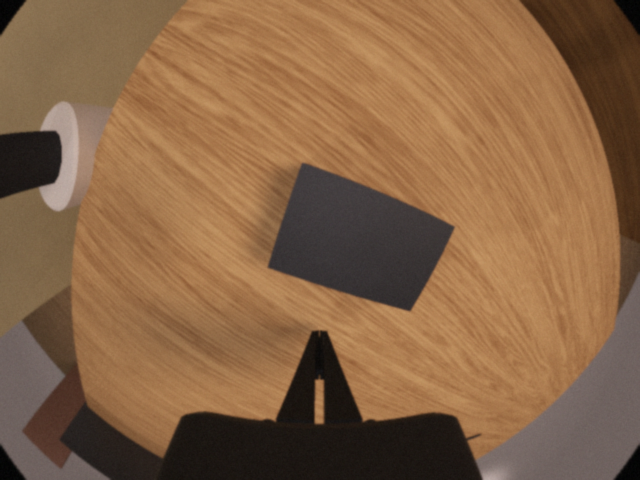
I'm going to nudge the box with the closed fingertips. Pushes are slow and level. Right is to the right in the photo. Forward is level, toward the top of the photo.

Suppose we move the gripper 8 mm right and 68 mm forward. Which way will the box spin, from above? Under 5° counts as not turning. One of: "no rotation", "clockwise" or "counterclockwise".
clockwise

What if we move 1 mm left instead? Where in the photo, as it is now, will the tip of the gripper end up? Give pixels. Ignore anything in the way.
(317, 334)
